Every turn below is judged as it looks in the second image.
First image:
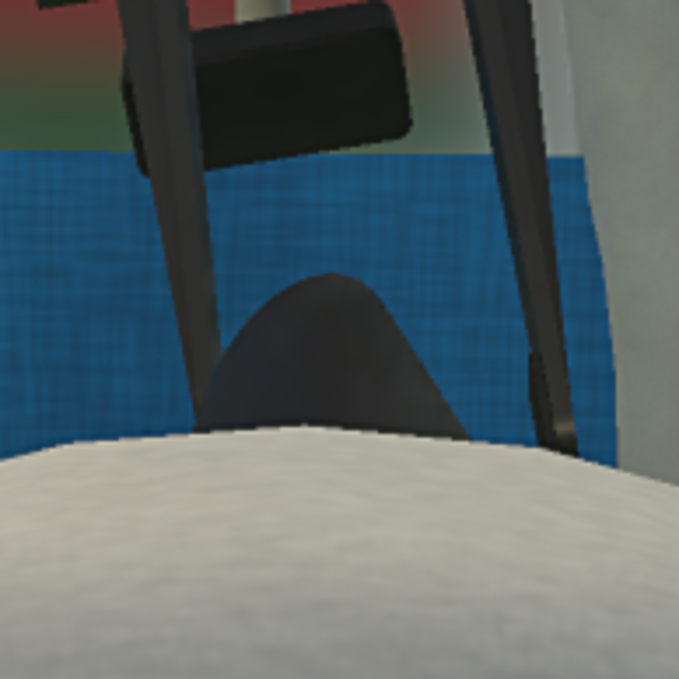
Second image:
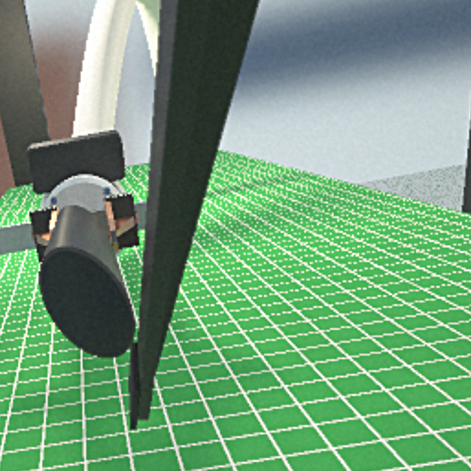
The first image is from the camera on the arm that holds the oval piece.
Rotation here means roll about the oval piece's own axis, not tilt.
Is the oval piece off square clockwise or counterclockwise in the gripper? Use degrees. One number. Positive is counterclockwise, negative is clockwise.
24.7
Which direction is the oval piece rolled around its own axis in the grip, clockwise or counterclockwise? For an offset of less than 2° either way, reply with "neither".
counterclockwise
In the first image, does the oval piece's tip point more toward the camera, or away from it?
away
